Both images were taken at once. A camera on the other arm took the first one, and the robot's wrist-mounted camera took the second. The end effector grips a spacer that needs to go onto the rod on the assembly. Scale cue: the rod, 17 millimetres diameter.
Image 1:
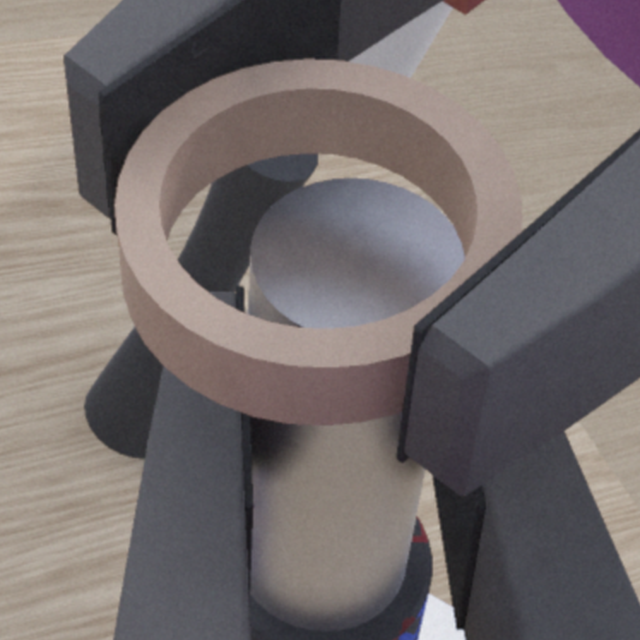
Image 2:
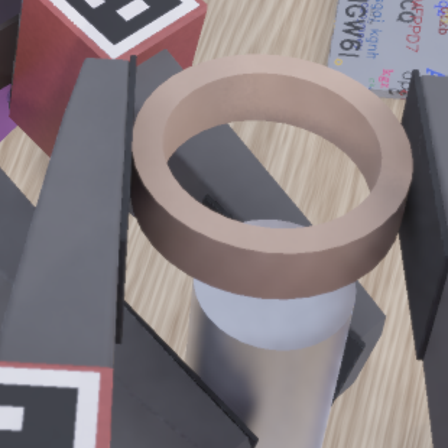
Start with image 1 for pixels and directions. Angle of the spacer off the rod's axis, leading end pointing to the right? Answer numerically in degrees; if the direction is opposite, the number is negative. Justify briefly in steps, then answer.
Leading end at [314, 264]
10 mm back along its center line: [319, 173]
If it were straight, that would be at [322, 171]
The difference has a component of 3.4 px to the left
At about 14.47 px/mm, that's 3.4 / 14.47 = 0.2 mm
Its back end leans asin(0.2 / 10) = 1° that way, so its leading end points to the right
Answer: 1
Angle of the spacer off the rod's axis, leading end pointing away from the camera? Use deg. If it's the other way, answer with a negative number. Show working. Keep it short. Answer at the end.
Leading end at [314, 264]
10 mm back along its center line: [319, 173]
If it were straight, that would be at [322, 171]
The difference has a component of 2.9 px nearer to the camera
At about 10.46 px/mm, that's 2.9 / 10.46 = 0.3 mm
Its back end leans asin(0.3 / 10) = 2° that way, so its leading end points further from the camera
Answer: 2
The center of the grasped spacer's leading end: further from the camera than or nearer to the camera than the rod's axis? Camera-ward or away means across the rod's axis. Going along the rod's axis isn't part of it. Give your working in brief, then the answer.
Image 1: leading end at [314, 264], rod at [357, 256]
Image 2: leading end at [265, 194], rod at [274, 282]
Let g be the gap along the axis, d the offset away from image 1's camera, and s the offset to the right in image 1
s ≈ -3.2 mm
In image 1 it looks -1.0 mm out along the axis: 0.66 g + 0.75 d + 0.01 s = -1.0
In image 2 it looks 8.9 mm out along the axis: 0.62 g - 0.54 d - 0.58 s = 8.9
Solving: g = 5.8 mm, d = -6.4 mm
Answer: nearer
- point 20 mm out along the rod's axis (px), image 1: [380, 69]
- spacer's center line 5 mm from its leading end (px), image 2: [269, 160]
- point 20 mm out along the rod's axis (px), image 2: [295, 152]
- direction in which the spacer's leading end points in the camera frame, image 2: [-0.03, 0.76, 0.65]
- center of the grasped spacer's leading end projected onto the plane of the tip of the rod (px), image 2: [259, 229]
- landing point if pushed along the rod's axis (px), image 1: [309, 314]
